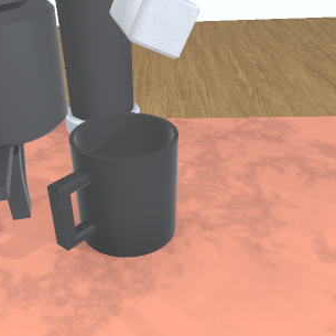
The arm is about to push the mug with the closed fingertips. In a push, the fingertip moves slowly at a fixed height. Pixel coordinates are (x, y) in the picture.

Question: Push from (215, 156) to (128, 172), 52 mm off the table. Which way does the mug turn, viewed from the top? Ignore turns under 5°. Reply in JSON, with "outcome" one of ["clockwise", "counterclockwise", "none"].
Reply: {"outcome": "none"}
